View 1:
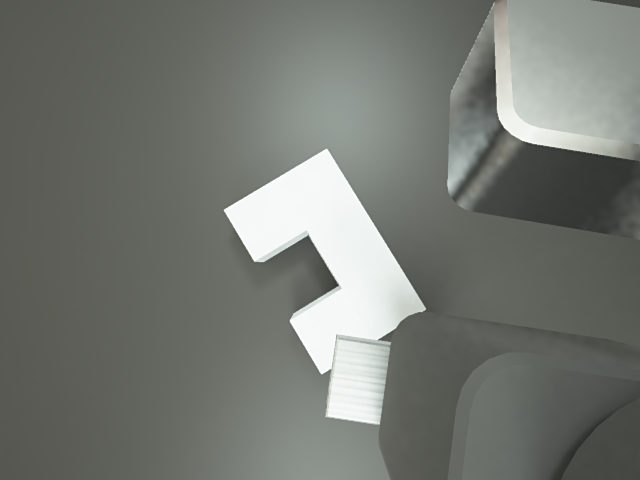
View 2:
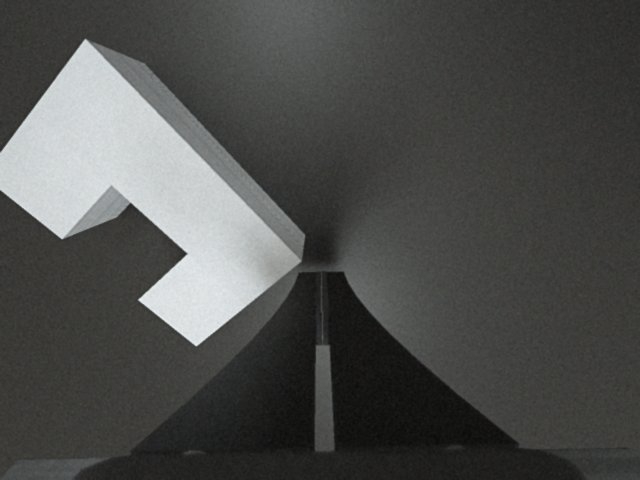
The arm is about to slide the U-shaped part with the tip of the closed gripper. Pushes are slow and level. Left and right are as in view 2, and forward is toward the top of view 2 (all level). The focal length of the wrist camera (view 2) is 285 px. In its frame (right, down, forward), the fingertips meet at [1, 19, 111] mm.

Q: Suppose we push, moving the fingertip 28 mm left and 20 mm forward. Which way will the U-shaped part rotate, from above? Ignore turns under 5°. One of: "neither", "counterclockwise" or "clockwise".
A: neither

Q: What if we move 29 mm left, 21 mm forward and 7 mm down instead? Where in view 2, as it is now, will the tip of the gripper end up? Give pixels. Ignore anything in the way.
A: [246, 230]

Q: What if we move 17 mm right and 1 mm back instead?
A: [364, 290]

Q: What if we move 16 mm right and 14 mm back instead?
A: [360, 318]
